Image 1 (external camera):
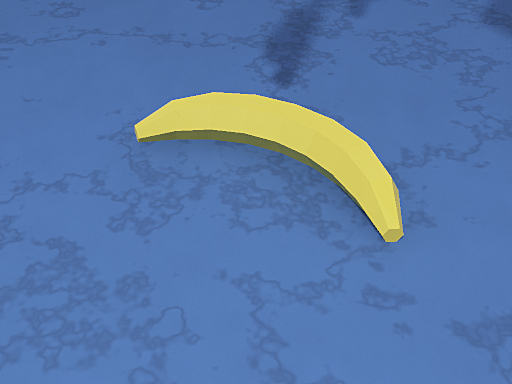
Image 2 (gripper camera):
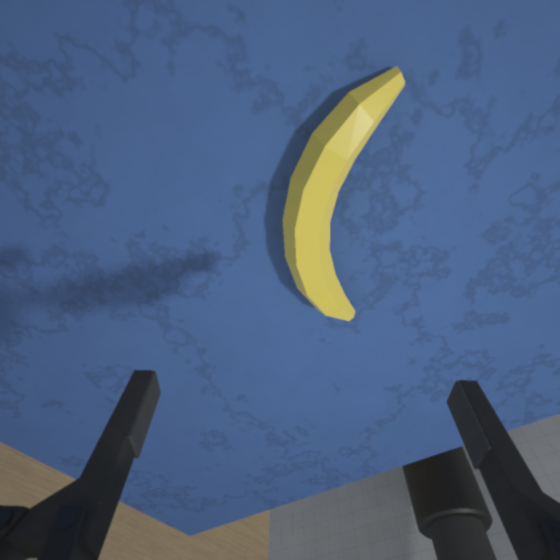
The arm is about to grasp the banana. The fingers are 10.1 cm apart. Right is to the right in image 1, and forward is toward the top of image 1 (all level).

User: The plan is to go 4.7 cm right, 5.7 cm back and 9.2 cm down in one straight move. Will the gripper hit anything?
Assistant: No.
